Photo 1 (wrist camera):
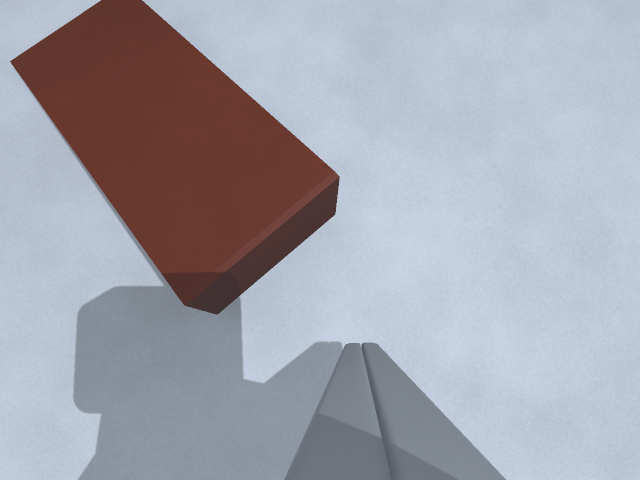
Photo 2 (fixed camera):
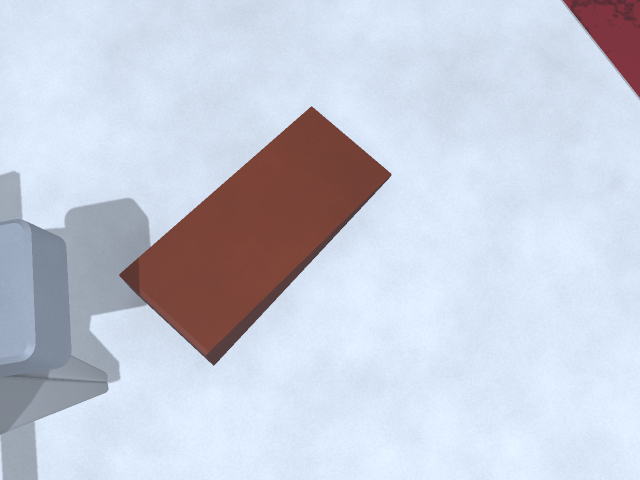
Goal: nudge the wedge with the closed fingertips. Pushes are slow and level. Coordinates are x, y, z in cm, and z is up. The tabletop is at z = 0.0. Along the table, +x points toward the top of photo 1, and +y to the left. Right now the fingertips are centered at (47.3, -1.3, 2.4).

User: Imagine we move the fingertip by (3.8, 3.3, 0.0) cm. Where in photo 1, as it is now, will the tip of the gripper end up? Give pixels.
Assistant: (233, 203)

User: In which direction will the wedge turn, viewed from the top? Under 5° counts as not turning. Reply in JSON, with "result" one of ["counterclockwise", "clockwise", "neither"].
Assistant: {"result": "neither"}

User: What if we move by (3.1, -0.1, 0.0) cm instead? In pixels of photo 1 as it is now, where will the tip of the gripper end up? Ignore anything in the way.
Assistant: (361, 230)
